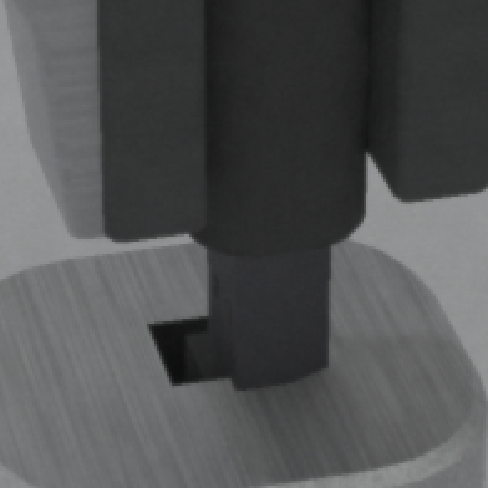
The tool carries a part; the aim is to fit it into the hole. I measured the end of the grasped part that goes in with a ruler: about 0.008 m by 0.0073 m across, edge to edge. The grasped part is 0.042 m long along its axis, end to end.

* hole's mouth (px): (209, 347)
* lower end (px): (269, 355)
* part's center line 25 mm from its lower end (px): (272, 55)
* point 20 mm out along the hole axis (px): (208, 110)
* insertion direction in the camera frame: [-0.02, 0.82, 0.57]
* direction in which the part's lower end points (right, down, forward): [-0.02, 0.82, 0.57]

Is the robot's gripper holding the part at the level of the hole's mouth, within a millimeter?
yes
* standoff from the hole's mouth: 0.2 mm
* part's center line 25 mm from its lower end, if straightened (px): (272, 54)
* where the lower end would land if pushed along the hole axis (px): (269, 357)

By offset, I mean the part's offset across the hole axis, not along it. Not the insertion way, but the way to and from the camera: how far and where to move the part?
1.3 mm farther from the camera

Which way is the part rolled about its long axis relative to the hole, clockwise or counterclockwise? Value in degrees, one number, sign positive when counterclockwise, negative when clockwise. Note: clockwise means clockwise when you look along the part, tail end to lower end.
1
